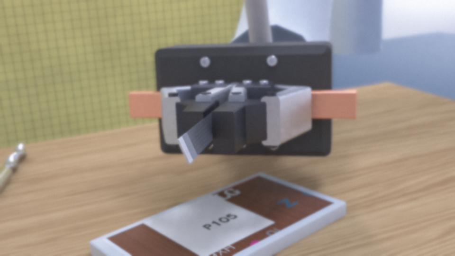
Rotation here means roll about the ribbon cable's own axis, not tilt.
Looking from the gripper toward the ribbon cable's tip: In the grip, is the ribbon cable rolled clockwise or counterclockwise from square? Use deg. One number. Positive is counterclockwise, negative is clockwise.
-23
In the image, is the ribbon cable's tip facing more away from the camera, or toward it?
toward
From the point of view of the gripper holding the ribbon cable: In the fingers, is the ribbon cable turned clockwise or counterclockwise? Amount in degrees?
23° clockwise
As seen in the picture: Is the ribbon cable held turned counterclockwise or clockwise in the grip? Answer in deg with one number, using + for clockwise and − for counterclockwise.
-23
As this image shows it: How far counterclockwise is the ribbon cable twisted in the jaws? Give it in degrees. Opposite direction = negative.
23
